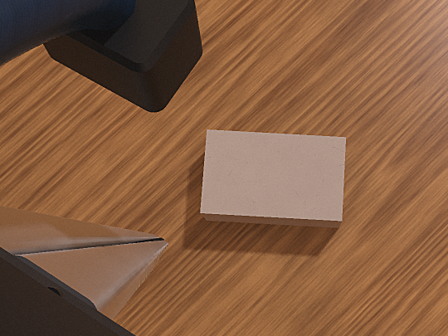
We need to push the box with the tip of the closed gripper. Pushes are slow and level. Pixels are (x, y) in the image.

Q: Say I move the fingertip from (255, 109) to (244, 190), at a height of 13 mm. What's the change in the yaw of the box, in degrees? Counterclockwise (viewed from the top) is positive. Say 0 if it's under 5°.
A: 43
